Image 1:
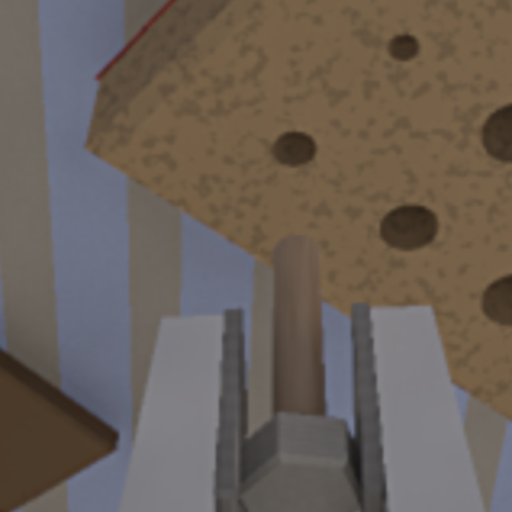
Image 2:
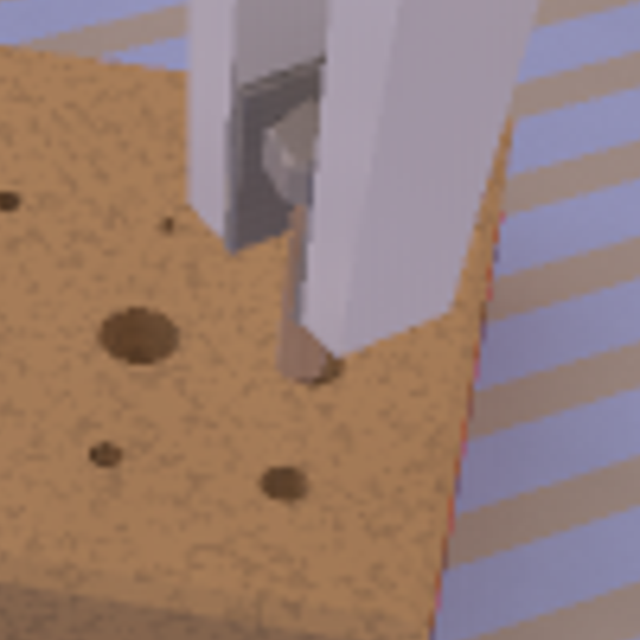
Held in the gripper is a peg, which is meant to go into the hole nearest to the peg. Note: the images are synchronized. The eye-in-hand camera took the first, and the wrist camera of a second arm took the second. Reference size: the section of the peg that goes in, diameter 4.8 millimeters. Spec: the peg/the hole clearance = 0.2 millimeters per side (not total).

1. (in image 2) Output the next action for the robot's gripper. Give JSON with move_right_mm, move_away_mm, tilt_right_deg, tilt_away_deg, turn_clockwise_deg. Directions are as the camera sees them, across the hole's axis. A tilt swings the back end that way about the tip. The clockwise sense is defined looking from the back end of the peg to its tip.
{"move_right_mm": 0.0, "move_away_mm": 0.0, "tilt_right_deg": 0, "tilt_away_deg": 0, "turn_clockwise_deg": 0}
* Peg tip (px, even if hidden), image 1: (296,247)
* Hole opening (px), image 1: (294,149)
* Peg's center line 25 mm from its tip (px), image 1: (300,469)
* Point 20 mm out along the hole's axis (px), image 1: (297,282)
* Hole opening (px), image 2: (284,483)
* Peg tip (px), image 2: (298,369)
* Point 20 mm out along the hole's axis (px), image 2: (303,333)
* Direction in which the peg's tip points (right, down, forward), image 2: [-0.01, 0.60, 0.80]
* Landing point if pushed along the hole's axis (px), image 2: (284,483)
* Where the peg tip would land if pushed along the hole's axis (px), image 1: (294,149)
